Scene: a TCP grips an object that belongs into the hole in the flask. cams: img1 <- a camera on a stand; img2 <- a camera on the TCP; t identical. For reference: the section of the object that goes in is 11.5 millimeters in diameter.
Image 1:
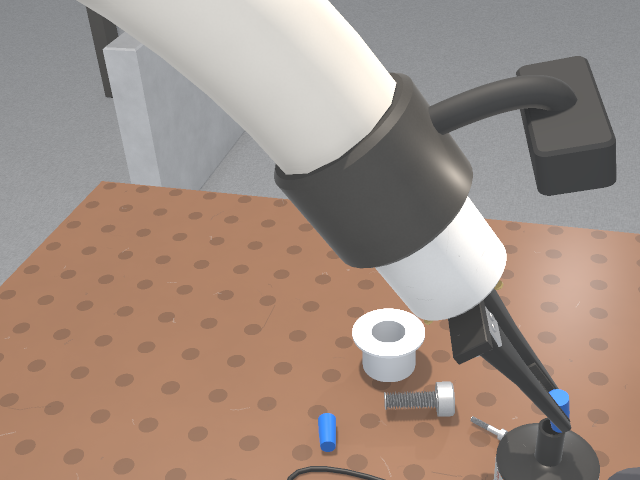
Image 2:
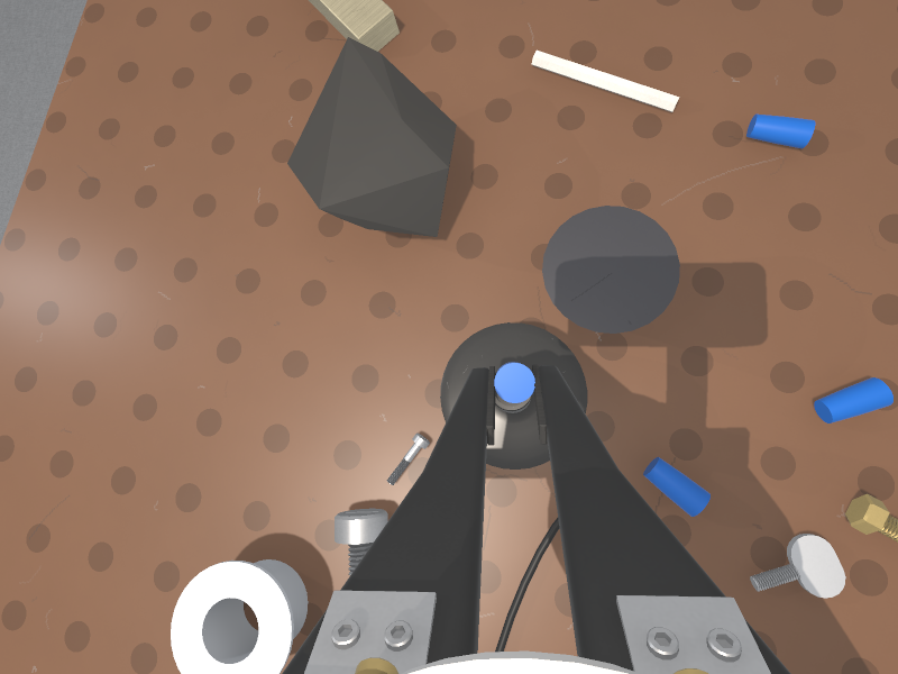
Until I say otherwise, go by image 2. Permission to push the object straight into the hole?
Not yet. Swing the object's rear end 3° left and 10° up in the image, pivoting on its tip. Move the object 4.3 mm down in the image. Then guide it straight in.
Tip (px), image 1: (560, 425)
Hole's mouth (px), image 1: (552, 426)
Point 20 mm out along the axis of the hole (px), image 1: (555, 401)
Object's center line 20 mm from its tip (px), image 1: (558, 401)
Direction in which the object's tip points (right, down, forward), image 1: [0.23, 0.78, 0.58]
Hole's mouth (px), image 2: (510, 389)
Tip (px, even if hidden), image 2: (511, 376)
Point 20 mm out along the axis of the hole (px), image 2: (509, 384)
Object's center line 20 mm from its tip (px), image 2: (514, 381)
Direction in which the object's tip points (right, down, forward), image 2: [0.09, 0.00, 1.00]
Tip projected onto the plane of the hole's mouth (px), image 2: (511, 377)
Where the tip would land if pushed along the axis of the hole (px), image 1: (560, 427)
